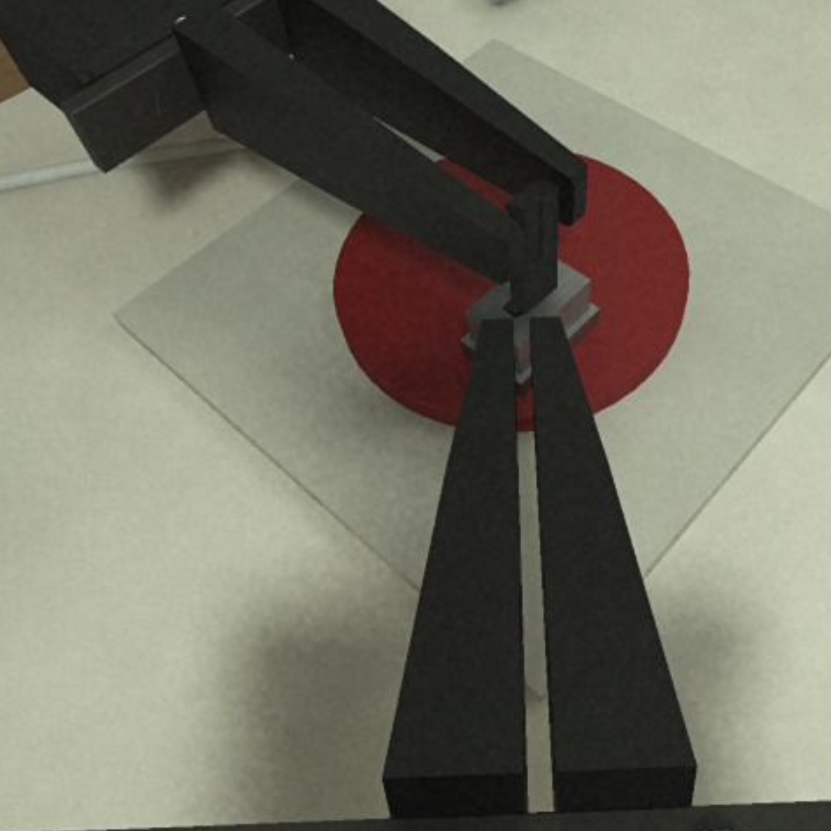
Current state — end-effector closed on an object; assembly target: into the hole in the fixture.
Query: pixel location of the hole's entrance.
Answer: (528, 295)
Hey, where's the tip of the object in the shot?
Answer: (534, 298)
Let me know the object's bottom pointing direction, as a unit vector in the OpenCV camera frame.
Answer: [0.01, 0.79, 0.61]
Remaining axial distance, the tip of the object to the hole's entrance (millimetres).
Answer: 3.7 mm
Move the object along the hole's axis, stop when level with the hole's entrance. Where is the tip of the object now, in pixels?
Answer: (535, 307)
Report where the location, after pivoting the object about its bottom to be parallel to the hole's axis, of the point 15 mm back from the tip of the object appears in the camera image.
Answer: (532, 259)
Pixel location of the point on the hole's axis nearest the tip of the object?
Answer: (528, 286)
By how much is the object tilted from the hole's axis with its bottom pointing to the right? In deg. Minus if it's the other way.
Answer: -2
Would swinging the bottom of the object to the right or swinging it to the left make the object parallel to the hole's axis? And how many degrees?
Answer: 2° right
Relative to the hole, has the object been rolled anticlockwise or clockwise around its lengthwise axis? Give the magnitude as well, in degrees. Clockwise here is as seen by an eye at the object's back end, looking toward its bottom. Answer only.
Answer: 10° anticlockwise
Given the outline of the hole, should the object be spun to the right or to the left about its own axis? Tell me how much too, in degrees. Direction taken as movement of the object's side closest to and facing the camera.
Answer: 10° left
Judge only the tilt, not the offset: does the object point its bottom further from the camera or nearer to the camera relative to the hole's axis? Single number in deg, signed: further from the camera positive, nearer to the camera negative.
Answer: -20
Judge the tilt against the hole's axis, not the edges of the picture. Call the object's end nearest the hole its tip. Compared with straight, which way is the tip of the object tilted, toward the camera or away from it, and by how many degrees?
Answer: Toward the camera, 20°
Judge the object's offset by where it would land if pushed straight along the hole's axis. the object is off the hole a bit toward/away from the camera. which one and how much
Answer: toward, 4.2 mm
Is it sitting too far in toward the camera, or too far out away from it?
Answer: Too far in toward the camera
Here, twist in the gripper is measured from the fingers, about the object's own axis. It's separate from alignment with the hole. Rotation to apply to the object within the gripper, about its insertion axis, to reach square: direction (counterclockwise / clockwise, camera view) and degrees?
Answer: clockwise, 12°
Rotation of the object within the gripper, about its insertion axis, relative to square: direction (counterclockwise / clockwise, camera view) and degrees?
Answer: counterclockwise, 12°
